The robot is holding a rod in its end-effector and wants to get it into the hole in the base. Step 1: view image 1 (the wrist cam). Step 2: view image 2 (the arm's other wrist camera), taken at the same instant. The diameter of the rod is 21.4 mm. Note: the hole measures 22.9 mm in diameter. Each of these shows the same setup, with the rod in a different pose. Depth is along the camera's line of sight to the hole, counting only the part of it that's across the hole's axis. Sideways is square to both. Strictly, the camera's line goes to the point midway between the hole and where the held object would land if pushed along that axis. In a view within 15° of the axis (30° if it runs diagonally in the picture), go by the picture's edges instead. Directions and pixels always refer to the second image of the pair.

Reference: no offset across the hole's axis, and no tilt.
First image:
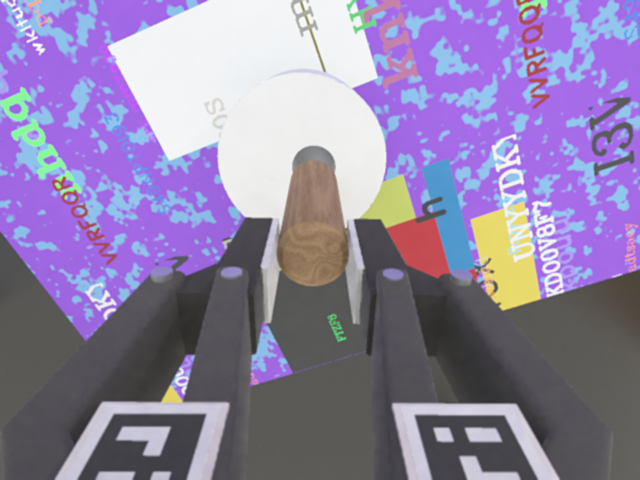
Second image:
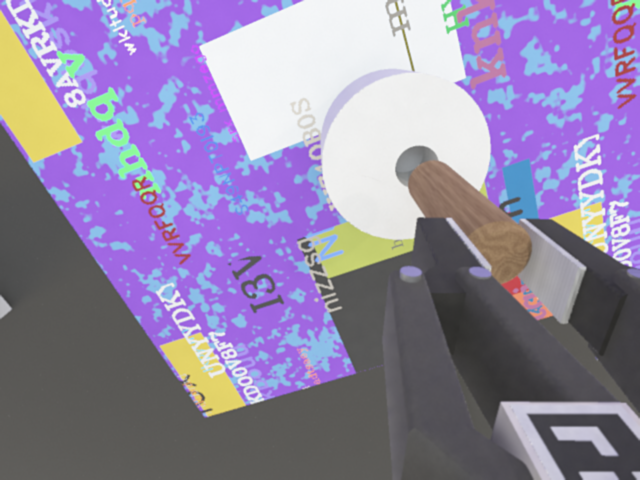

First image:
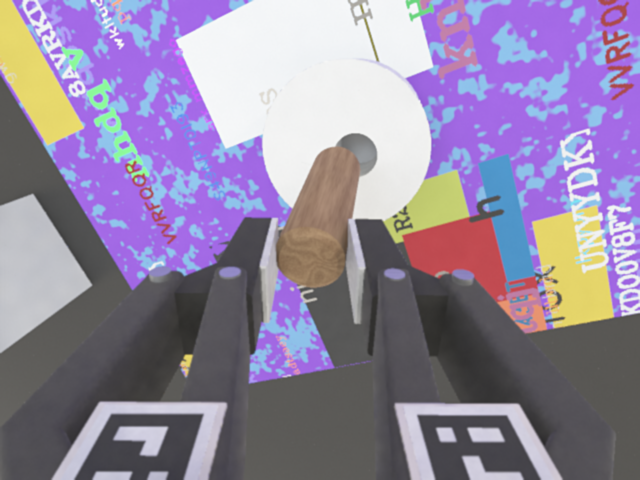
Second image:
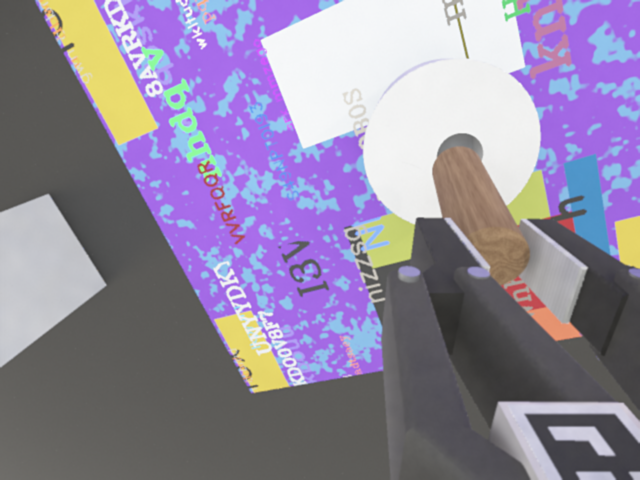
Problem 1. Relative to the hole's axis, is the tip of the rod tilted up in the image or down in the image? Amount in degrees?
up, 7 deg
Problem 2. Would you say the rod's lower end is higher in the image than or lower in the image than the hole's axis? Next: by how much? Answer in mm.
higher, 0.4 mm
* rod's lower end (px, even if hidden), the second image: [455, 168]

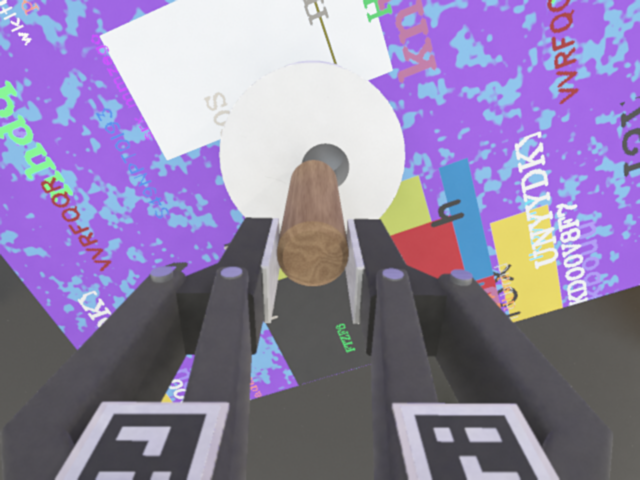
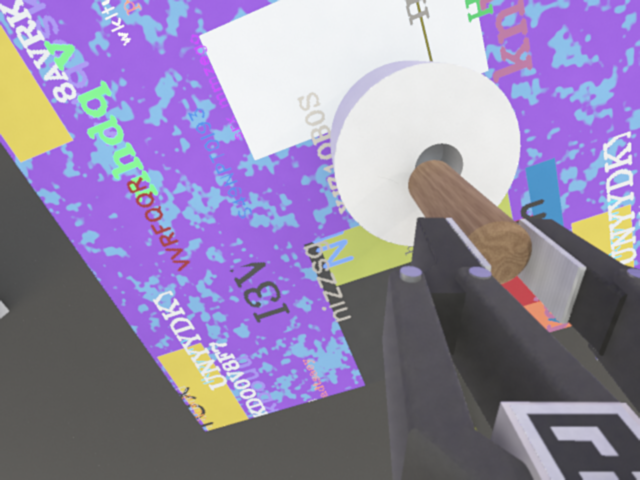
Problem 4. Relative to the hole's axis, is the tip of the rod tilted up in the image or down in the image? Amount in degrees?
0 deg
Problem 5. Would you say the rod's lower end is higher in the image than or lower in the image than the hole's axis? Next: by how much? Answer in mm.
lower, 4.8 mm
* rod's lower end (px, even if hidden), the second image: [430, 182]

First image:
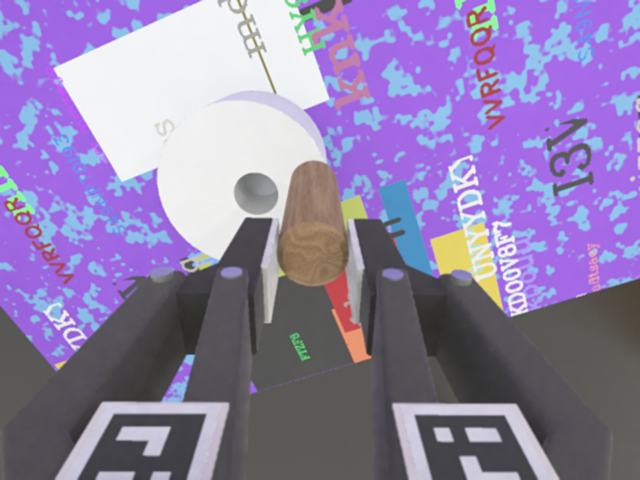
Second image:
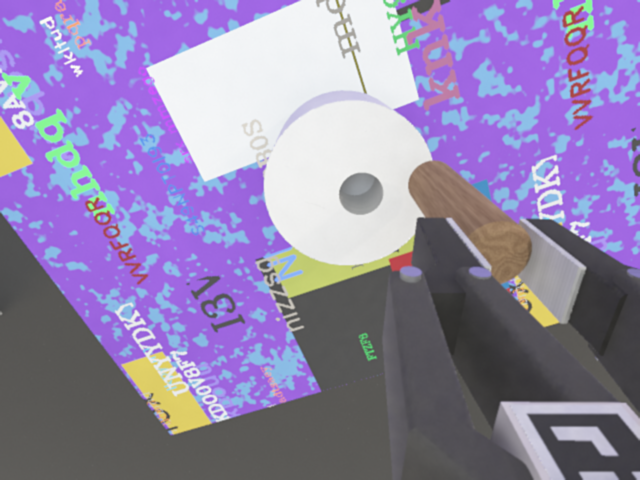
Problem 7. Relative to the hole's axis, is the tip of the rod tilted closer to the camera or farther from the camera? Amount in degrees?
0 deg
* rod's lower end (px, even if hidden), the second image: [430, 182]

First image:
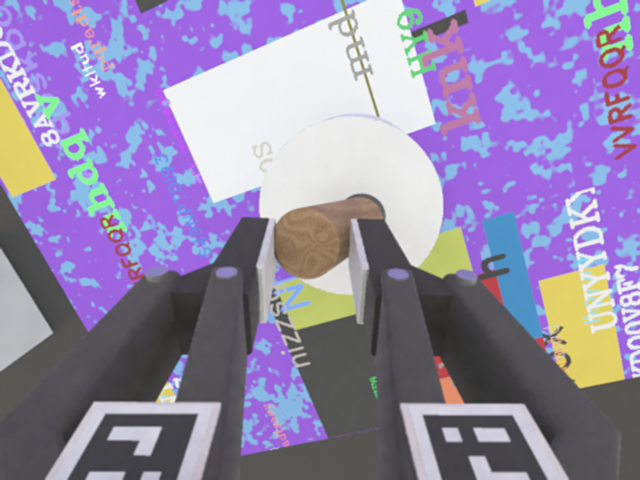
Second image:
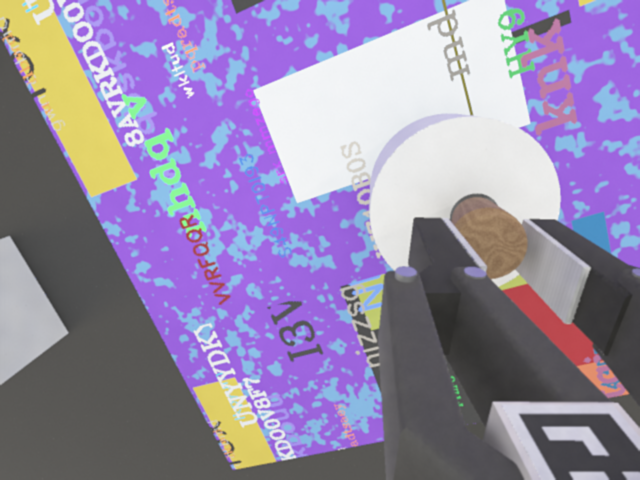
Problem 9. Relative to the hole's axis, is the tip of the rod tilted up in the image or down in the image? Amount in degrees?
down, 10 deg
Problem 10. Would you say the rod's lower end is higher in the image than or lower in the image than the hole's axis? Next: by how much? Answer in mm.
lower, 0.5 mm
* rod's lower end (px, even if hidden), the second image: [475, 220]

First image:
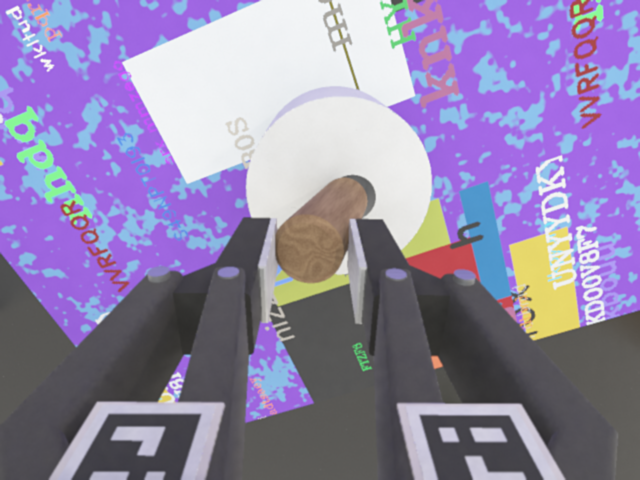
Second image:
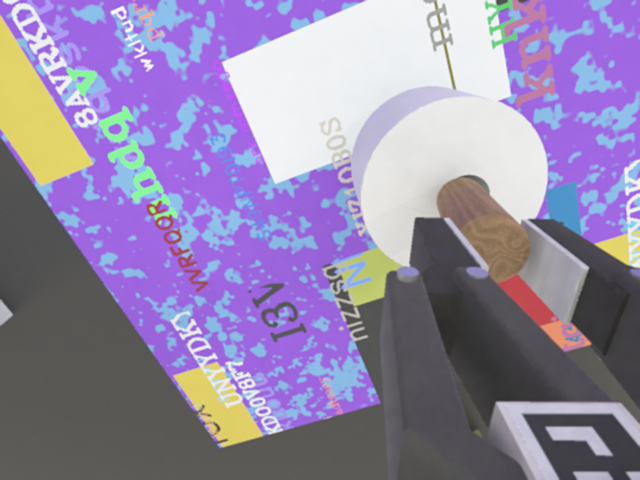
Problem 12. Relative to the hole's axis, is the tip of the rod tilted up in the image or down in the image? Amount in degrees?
down, 7 deg
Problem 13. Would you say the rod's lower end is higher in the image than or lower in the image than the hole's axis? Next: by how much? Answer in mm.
higher, 0.2 mm
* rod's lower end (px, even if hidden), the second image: [460, 199]
